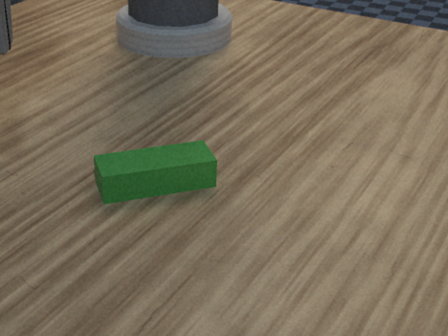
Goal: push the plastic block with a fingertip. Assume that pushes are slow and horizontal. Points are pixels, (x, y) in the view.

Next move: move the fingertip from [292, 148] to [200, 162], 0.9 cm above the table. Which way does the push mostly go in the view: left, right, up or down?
left

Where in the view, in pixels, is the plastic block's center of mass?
[155, 171]

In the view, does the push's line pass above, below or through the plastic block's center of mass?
Through it

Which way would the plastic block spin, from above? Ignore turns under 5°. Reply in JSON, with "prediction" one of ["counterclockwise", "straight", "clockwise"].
{"prediction": "straight"}
